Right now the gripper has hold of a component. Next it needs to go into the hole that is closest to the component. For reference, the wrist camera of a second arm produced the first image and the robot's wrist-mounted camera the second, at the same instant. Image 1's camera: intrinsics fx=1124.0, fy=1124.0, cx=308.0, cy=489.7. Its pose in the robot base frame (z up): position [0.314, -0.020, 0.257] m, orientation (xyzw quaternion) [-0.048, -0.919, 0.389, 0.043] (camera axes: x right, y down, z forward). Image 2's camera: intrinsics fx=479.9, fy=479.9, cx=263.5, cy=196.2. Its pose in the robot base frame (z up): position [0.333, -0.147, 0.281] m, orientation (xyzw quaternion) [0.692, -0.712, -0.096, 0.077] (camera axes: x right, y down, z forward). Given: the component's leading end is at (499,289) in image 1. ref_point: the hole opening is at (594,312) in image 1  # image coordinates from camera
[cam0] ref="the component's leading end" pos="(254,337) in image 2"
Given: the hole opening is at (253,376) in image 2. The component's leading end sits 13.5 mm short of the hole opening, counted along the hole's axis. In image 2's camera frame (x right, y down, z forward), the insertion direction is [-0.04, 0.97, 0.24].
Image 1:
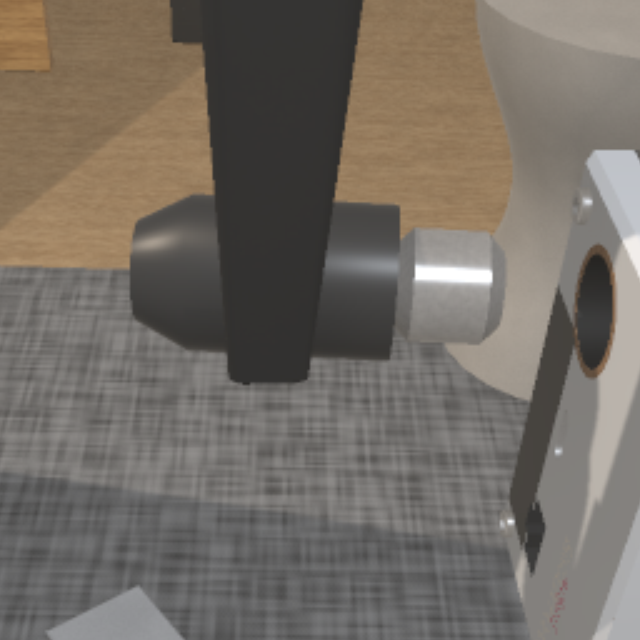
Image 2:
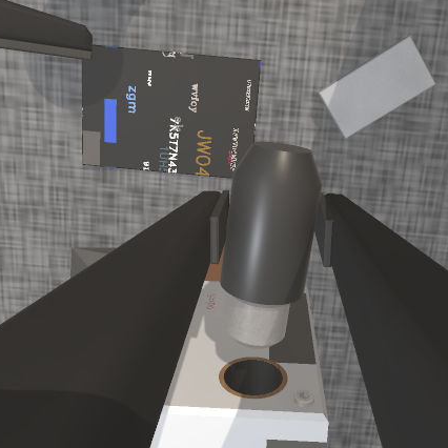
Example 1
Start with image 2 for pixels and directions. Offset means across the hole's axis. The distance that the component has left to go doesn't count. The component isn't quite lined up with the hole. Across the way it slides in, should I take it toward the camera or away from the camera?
away
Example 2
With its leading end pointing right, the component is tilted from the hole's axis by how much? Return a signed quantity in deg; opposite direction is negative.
-6
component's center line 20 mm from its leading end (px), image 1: (347,281)
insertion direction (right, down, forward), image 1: [1.00, -0.01, 0.07]
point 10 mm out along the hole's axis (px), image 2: (254,342)
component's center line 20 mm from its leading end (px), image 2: (265,261)
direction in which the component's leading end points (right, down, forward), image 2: [-0.14, 0.96, 0.24]
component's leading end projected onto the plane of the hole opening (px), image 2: (252,384)
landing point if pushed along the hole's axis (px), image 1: (600,290)
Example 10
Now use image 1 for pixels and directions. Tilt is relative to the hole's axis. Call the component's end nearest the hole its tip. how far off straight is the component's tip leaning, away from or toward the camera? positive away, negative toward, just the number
-5°
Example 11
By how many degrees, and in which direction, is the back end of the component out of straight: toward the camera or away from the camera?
5°, away from the camera
